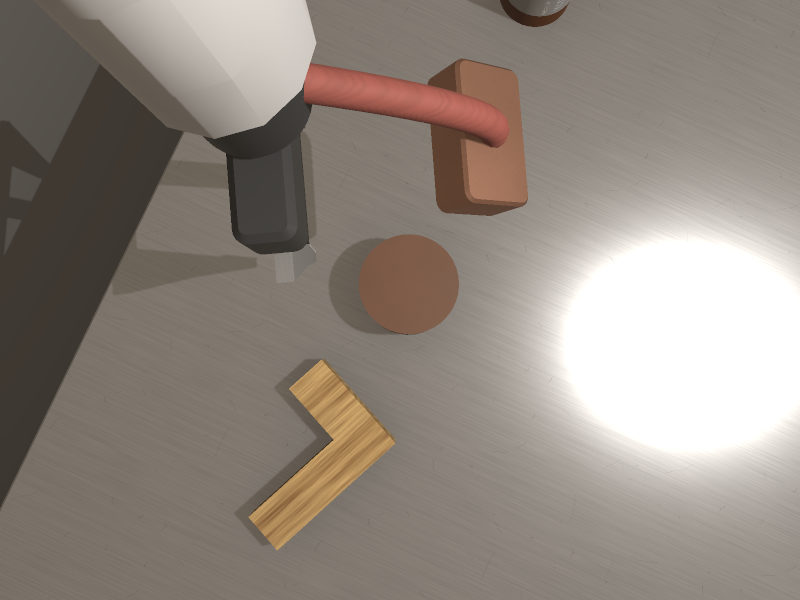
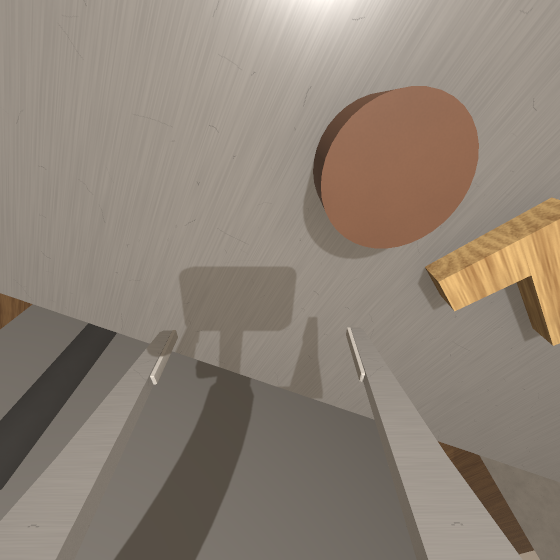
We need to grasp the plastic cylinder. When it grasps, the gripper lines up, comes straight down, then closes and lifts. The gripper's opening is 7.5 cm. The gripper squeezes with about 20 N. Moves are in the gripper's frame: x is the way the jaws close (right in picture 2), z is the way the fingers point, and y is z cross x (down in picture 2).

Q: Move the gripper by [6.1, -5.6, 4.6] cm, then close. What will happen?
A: It's held firmly, and lifts cleanly.
